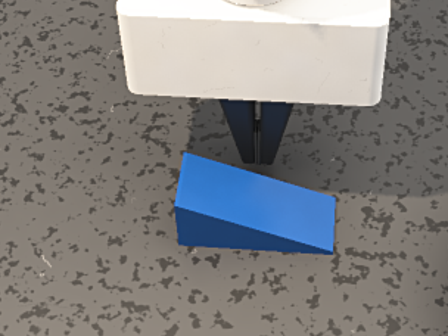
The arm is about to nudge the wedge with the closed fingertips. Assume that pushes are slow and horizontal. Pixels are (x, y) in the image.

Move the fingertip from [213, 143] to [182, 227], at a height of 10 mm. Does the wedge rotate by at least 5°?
Yes.
